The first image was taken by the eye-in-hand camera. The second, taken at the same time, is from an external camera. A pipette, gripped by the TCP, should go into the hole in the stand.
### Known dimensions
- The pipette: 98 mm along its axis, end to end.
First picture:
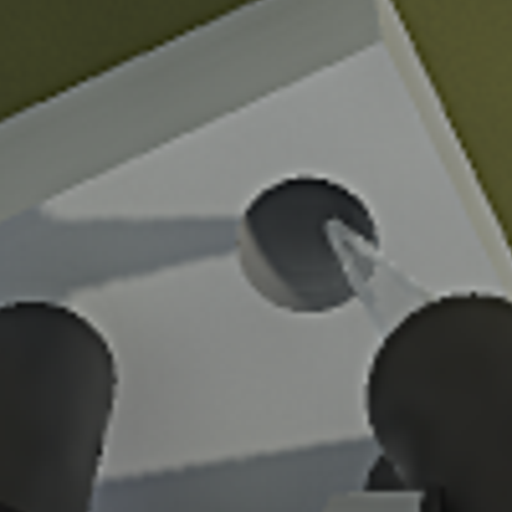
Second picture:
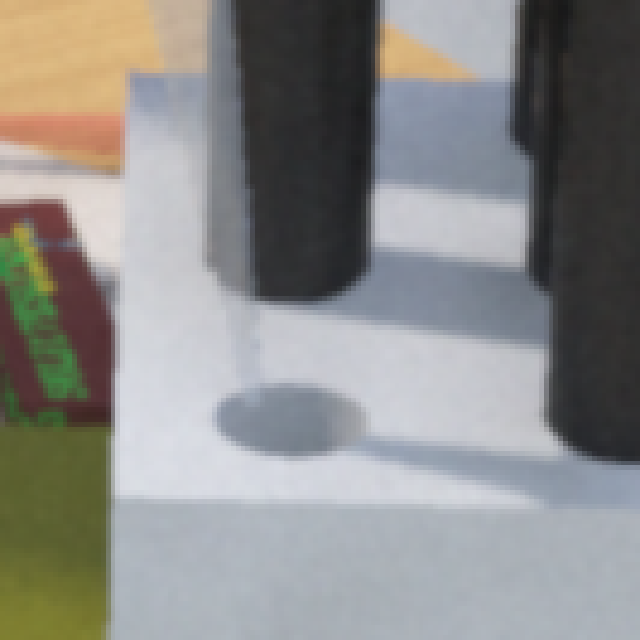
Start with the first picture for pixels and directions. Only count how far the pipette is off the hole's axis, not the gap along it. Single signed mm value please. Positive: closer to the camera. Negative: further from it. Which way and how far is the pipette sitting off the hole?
2
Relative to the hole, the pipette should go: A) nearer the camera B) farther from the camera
B
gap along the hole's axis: 2 mm
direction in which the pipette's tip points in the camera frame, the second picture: [0.15, 0.89, 0.44]
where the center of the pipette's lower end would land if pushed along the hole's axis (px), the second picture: (252, 425)
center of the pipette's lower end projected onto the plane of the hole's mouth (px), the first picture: (333, 221)
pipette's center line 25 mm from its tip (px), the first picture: (392, 300)
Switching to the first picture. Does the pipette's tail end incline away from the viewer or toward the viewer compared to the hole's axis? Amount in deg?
1° toward
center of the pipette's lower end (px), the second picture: (253, 402)
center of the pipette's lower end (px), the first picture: (333, 227)
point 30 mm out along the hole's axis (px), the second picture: (304, 99)
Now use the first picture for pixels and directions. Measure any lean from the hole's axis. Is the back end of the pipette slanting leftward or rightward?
It slants rightward.
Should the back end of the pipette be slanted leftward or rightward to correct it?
It should be slanted leftward.
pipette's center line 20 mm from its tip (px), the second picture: (219, 186)
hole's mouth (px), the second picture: (291, 420)
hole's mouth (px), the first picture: (307, 246)
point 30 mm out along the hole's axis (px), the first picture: (309, 347)
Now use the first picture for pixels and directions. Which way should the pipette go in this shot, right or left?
It should go left.
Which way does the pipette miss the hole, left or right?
right
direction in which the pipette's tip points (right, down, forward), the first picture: [-0.32, -0.37, 0.88]
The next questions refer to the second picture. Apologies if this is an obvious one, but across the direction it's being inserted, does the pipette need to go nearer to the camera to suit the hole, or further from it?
further
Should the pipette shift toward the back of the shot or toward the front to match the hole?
Toward the back
